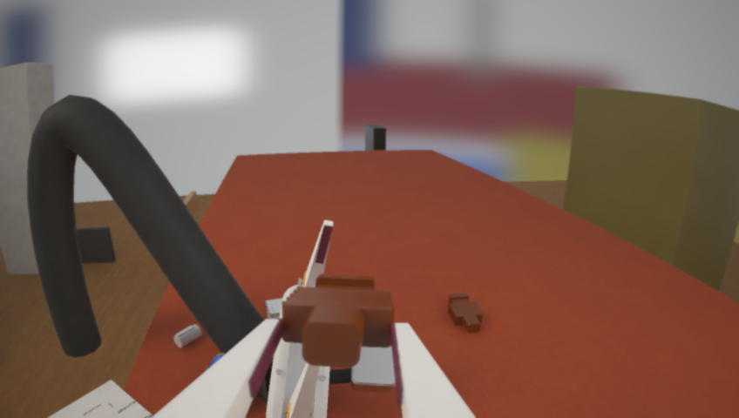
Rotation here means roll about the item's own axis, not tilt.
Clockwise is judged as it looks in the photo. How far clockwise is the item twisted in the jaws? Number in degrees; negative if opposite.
1
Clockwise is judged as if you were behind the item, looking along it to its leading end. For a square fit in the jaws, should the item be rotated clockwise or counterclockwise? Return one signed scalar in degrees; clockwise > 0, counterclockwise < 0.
-1
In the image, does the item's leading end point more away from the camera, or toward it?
Away
